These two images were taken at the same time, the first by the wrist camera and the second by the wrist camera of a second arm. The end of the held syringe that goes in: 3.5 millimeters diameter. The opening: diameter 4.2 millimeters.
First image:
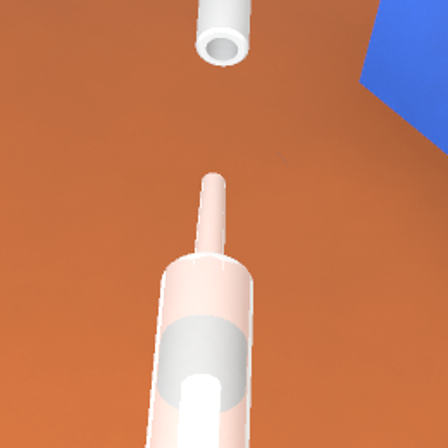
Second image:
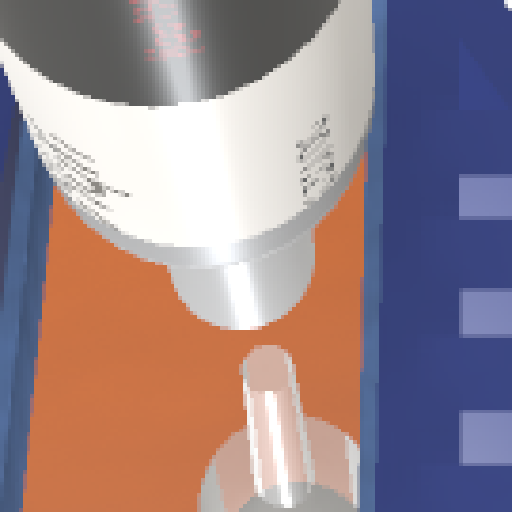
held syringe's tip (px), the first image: [213, 182]
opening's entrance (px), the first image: [222, 49]
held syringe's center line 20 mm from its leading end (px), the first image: [206, 300]
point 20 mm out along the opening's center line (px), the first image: [214, 171]
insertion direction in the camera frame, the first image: [0.02, -0.87, 0.49]
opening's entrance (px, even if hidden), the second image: [242, 259]
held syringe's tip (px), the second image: [267, 368]
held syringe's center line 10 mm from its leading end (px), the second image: [279, 444]
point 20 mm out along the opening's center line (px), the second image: [266, 361]
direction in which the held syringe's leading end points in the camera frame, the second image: [-0.02, -0.63, -0.78]
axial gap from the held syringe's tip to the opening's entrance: 21.7 mm
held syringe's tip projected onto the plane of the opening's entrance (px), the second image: [241, 259]
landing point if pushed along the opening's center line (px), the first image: [221, 49]
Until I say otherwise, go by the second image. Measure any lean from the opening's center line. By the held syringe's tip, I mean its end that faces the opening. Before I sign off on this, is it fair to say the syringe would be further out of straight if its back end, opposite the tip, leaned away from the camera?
No
